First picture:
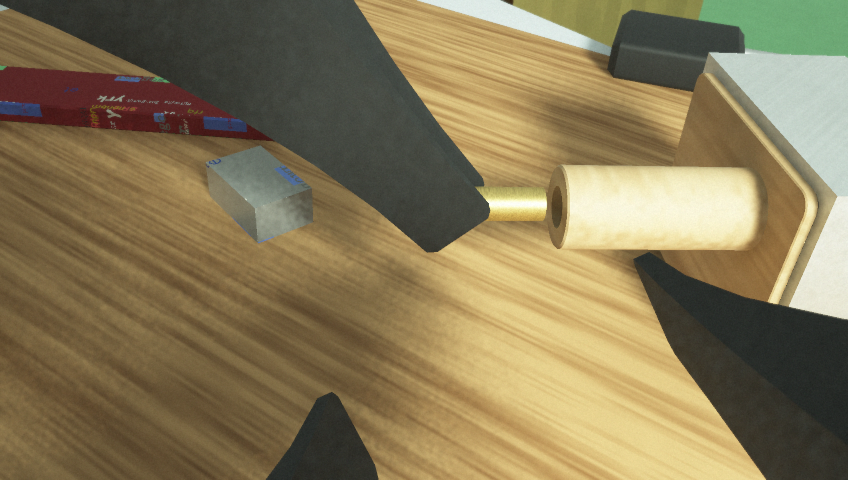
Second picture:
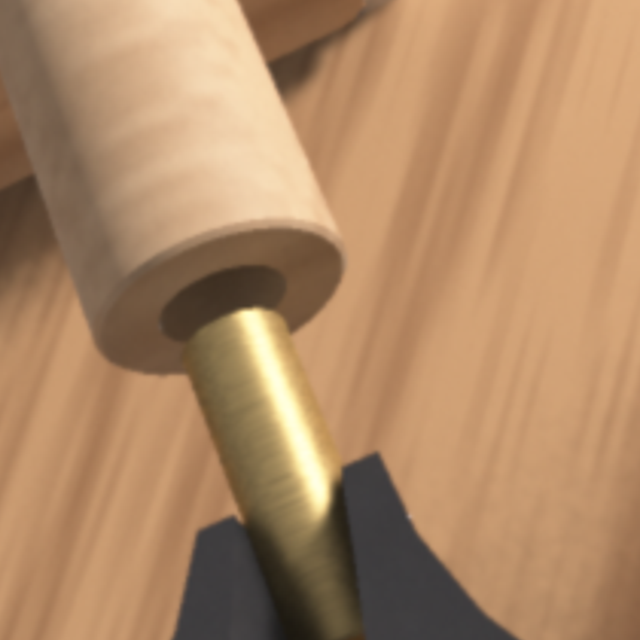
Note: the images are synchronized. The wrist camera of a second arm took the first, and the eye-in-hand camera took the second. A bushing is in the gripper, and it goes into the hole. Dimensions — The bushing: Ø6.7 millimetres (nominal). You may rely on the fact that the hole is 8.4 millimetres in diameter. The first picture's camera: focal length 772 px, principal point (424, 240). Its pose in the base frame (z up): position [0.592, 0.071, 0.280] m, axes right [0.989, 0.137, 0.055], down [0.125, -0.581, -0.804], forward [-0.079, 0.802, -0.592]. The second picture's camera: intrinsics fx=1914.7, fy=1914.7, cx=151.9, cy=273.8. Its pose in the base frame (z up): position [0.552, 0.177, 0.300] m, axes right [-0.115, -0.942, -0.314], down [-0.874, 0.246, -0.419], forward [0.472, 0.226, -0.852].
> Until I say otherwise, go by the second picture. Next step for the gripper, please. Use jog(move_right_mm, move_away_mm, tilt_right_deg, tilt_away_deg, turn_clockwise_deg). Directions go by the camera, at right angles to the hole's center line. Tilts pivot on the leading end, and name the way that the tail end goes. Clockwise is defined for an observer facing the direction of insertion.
jog(0.2, 0.5, 0, 0, 0)
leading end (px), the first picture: (542, 204)
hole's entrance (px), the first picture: (556, 207)
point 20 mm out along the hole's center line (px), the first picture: (455, 205)
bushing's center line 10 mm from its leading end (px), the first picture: (492, 203)
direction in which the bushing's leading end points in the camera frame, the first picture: [1.00, 0.00, 0.08]
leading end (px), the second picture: (233, 341)
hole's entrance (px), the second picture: (223, 304)
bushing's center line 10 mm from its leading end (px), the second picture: (289, 483)
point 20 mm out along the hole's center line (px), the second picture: (336, 594)
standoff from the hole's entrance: 3 mm
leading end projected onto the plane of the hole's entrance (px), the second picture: (218, 302)
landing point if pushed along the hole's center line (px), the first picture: (557, 204)
